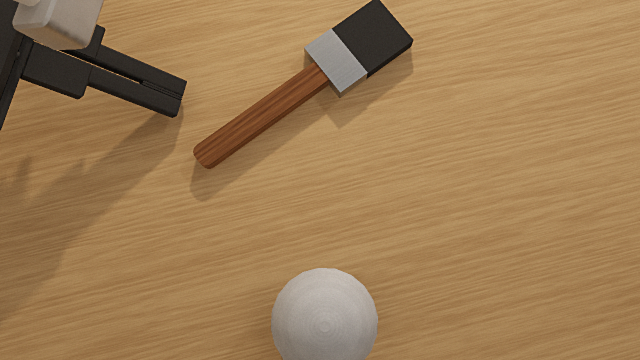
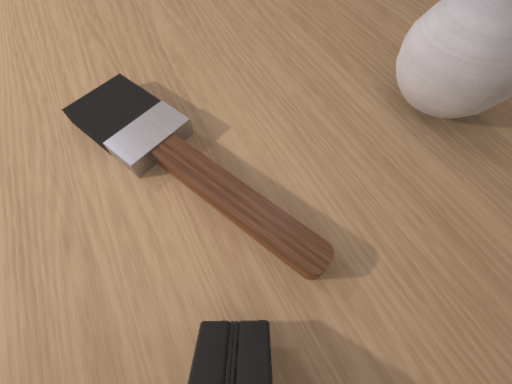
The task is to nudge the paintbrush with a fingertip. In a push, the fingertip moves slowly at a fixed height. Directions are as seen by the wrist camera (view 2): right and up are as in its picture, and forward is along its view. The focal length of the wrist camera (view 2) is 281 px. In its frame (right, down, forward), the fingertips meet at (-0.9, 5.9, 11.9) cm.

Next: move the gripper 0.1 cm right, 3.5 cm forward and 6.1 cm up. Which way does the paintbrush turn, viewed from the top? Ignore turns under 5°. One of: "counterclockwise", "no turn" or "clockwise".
counterclockwise
